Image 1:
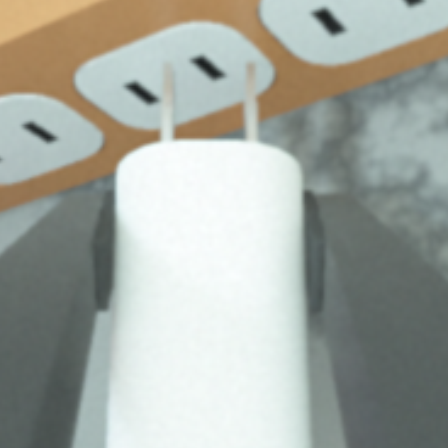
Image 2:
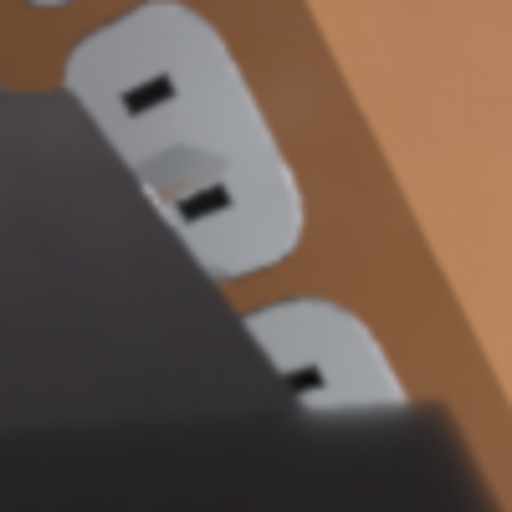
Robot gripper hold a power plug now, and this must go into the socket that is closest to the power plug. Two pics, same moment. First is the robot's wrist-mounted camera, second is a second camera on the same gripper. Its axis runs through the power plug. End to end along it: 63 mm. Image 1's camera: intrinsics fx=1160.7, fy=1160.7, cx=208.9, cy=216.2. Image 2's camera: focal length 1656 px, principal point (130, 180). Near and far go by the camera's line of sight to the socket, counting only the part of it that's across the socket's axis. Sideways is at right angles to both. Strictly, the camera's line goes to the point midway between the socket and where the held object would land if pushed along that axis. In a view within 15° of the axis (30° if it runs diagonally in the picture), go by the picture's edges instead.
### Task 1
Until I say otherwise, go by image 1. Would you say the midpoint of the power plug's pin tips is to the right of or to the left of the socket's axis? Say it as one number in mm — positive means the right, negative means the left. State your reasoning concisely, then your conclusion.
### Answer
Tip at (209, 71), socket at (174, 80)
Gap along the axis ≈ 1.5 mm
Pushed straight in, it lands at (209, 63)
Its miss has a component of 34.9 px to the right
Scale that way ≈ 6.29 px/mm
Offset = 34.9 / 6.29 = 5.5 mm
Final answer: 5.5

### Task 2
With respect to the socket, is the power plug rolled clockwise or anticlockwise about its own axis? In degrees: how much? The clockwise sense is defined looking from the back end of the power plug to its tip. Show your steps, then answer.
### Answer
Across its tip, its midline runs from (164, 71) to (254, 71)
Matched to the socket, that would run from (171, 83) to (248, 58)
So it's rolled about 32° clockwise
Final answer: 32° clockwise

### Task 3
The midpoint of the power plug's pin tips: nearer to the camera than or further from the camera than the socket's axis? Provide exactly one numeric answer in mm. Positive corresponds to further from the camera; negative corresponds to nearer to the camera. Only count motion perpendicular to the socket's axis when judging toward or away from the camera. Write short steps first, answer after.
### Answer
Image 1: tip at (209, 71), socket at (174, 80)
Image 2: tip at (205, 212), socket at (176, 149)
Let g be the gap along the axis, d the offset away from image 1's camera, and s the offset to the right in image 1
s ≈ 5.5 mm
In image 1 it looks -1.3 mm out along the axis: 0.84 g + 0.55 d - 0.01 s = -1.3
In image 2 it looks 7.2 mm across the axis (down is positive): -0.59 d + 0.81 s = 7.2
Solving: g = 1.6 mm, d = -4.7 mm
Final answer: -4.7

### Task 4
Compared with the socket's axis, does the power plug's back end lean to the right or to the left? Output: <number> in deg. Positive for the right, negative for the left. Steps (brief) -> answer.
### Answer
Tip at (209, 71)
50 mm back along its center line: (209, 380)
If it were straight, that would be at (223, 376)
The difference has a component of 14.2 px to the left
At about 7.25 px/mm, that's 14.2 / 7.25 = 2.0 mm
Its back end leans asin(2.0 / 50) = 2° that way, so its tip points to the right
Final answer: -2

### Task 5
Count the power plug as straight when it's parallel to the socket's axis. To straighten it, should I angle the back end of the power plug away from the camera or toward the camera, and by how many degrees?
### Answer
Toward the camera, 2 degrees

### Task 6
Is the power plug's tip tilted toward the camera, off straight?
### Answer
Yes.
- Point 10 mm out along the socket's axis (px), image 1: (176, 134)
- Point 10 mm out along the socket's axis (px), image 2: (117, 184)
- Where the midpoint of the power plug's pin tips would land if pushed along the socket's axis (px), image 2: (213, 207)
